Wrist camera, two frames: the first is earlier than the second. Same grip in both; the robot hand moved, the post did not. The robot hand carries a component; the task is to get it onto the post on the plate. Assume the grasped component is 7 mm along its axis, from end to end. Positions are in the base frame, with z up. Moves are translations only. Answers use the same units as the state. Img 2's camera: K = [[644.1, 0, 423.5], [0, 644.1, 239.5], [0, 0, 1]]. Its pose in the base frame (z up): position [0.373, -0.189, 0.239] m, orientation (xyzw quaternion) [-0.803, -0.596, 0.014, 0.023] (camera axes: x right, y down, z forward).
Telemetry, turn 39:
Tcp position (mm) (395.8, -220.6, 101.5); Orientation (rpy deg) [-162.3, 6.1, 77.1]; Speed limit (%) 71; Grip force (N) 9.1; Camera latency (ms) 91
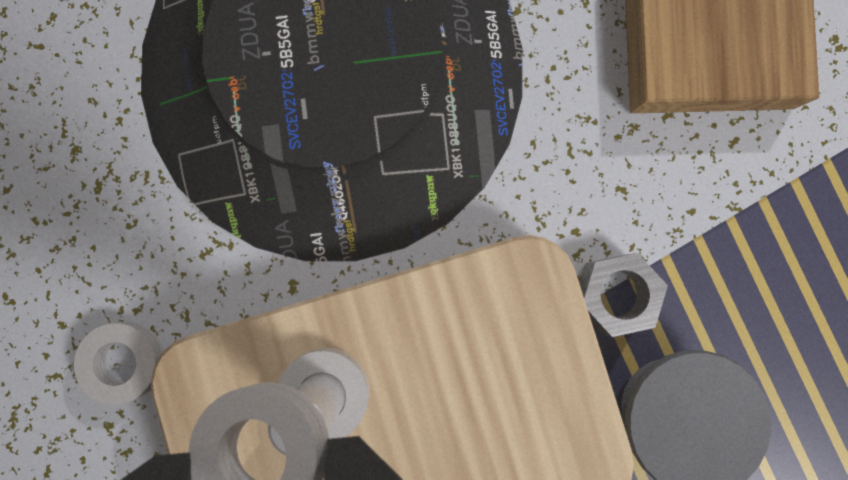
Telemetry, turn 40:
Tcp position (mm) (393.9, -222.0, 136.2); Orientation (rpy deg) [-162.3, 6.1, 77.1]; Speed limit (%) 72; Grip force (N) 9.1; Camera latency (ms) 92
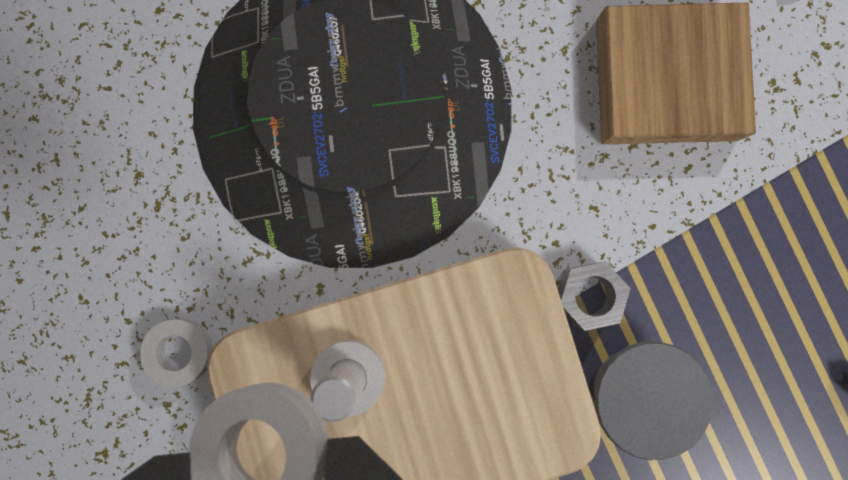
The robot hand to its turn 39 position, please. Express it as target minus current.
(1.9, 1.4, -34.7)
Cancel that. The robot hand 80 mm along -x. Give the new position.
(313.9, -222.0, 136.2)
